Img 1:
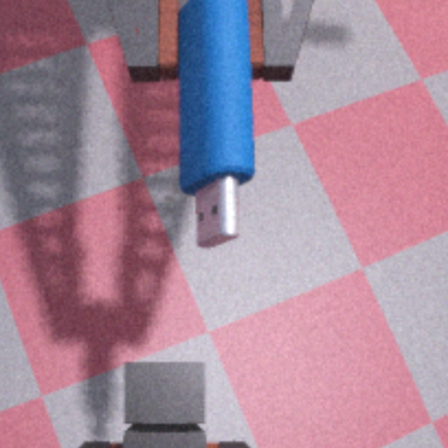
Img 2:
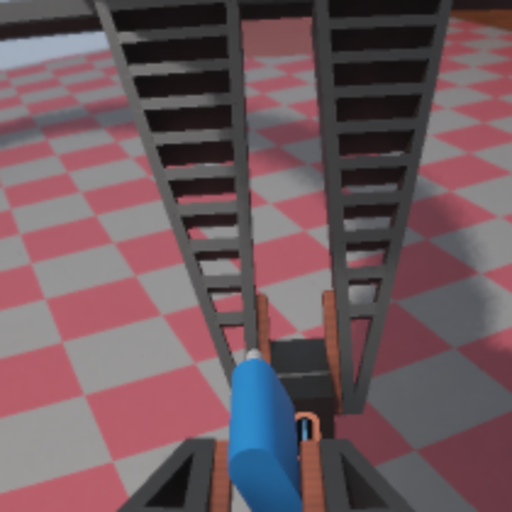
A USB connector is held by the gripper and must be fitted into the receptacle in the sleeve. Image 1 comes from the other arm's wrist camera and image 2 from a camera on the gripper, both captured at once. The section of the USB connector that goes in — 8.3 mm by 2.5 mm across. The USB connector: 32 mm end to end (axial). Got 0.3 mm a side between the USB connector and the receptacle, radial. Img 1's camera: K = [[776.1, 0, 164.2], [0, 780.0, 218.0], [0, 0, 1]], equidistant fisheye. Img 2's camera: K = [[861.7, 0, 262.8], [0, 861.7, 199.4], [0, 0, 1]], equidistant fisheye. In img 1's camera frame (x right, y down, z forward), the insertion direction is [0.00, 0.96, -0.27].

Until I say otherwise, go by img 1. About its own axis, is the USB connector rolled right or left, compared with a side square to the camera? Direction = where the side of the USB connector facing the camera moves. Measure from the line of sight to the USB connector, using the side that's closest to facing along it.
Right

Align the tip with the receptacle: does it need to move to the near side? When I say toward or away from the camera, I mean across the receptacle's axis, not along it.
No

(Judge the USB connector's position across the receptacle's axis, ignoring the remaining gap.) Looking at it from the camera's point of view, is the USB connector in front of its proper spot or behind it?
front

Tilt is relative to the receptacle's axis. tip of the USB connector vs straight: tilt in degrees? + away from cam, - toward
+2°

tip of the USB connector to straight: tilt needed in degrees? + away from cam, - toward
-2°

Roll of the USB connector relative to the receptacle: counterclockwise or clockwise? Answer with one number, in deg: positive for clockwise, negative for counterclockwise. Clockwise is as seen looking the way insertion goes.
-23

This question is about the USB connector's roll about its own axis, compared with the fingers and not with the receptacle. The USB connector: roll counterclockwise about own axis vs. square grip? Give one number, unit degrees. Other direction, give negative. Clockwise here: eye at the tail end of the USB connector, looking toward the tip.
27
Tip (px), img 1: [217, 242]
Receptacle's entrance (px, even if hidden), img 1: [164, 367]
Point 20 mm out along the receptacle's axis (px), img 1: [164, 230]
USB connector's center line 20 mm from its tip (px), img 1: [213, 84]
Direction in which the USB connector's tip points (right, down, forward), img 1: [0.00, 0.97, -0.23]
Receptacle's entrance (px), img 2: [304, 437]
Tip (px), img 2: [263, 371]
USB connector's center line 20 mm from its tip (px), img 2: [264, 439]
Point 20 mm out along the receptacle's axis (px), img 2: [311, 506]
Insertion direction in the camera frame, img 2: [-0.01, -0.31, 0.95]
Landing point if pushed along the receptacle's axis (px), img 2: [262, 333]
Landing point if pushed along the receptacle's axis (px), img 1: [219, 352]

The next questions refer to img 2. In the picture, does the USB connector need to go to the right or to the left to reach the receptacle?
It needs to go to the right.

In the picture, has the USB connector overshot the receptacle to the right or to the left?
It has overshot to the left.

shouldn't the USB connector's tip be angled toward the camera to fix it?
yes
